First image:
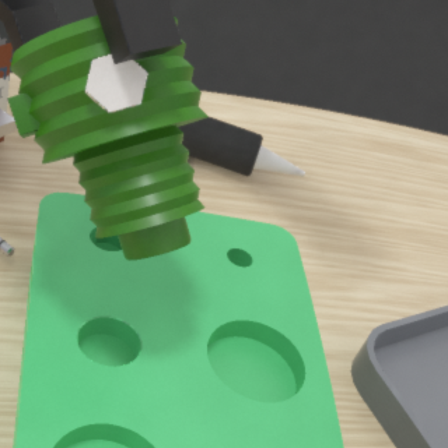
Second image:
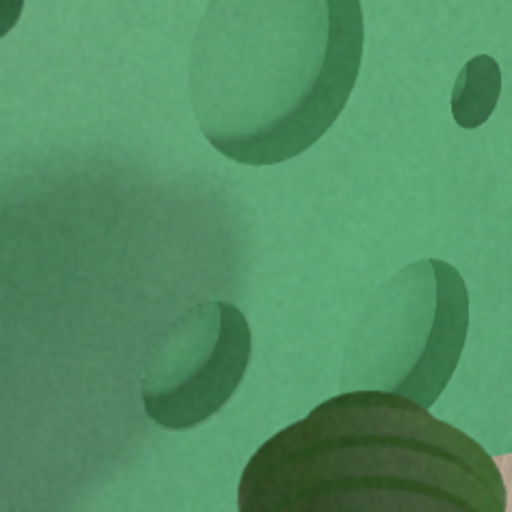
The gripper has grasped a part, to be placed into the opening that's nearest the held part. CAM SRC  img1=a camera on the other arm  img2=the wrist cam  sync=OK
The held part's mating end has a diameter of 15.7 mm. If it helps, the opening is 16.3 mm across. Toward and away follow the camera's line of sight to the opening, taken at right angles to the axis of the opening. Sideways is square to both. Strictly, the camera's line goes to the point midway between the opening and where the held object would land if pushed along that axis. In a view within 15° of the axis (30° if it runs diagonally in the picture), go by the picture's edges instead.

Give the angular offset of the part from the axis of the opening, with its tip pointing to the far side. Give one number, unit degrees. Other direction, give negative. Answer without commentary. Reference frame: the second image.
+22
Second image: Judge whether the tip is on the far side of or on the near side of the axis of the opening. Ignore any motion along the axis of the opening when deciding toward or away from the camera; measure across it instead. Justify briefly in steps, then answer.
The second image: tip at [369, 444], opening at [200, 366]
The first image: tip at [158, 250], opening at [109, 340]
Let g be the gap along the axis, d the offset away from the second image's camera, and s the offset downward in the second image
s ≈ -4.2 mm
In the second image it looks 18.4 mm out along the axis: 0.72 g + 0.69 d + 0.01 s = 18.4
In the first image it looks 22.6 mm out along the axis: 0.67 g - 0.7 d + 0.23 s = 22.6
Solving: g = 30.2 mm, d = -4.8 mm
Answer: Near side
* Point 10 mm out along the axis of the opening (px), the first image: [116, 313]
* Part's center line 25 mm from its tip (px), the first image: [126, 144]
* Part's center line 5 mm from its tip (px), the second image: [370, 487]
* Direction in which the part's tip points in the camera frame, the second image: [0.03, -0.44, 0.90]
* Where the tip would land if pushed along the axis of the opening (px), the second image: [199, 320]
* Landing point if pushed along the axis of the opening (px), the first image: [132, 337]
